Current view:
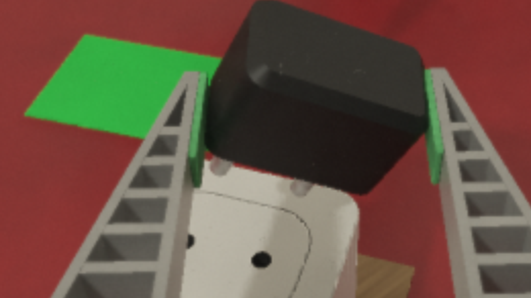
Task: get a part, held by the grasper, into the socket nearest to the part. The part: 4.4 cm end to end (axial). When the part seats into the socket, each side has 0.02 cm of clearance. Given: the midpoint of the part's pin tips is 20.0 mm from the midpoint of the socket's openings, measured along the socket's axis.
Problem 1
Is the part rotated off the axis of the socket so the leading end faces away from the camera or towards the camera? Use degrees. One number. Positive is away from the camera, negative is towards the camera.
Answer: +11
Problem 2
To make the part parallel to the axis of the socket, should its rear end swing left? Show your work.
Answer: Leading end at [258, 179]
30 mm back along its center line: [315, 101]
If it were straight, that would be at [250, 79]
The difference has a component of 61.7 px right
At about 5.09 px/mm, that's 61.7 / 5.09 = 12.1 mm
Its rear end leans asin(12.1 / 30) = 24° that way, so its leading end points left
Answer: yes
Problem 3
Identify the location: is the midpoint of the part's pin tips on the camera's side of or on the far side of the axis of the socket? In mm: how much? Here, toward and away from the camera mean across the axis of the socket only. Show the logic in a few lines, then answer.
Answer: Leading end at [258, 179], socket at [222, 250]
Gap along the axis ≈ 20.0 mm
Pushed straight in, it lands at [263, 234]
Its miss has a component of 10.0 px away from the camera
Scale that way ≈ 3.49 px/mm
Offset = 10.0 / 3.49 = 2.9 mm
Answer: 2.9 mm to the far side
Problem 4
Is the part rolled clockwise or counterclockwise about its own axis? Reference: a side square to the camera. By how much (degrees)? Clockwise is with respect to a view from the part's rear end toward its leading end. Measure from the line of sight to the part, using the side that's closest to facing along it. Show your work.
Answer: Across its leading end, its midline runs from [208, 166] to [306, 192]
Square to the camera, that would run from [216, 148] to [301, 210]
So it's rolled about 26° counterclockwise
Answer: 26° counterclockwise
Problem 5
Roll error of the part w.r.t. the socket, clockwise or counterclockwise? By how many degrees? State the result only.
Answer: 17° counterclockwise
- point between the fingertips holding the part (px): [315, 86]
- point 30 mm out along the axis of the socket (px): [210, 164]
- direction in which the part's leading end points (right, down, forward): [-0.44, 0.60, 0.66]
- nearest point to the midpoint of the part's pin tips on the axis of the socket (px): [215, 195]
